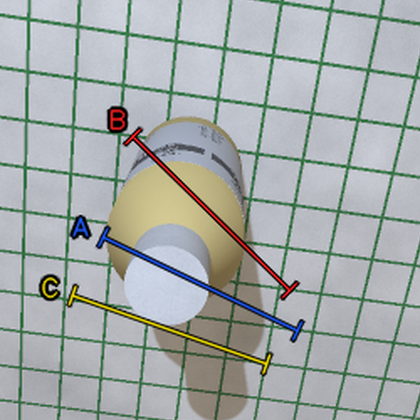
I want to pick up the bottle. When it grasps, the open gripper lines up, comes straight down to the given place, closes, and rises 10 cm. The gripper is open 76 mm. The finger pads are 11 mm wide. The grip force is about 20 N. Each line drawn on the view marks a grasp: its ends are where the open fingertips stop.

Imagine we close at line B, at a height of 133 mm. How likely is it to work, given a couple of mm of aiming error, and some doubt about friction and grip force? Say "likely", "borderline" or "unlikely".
unlikely
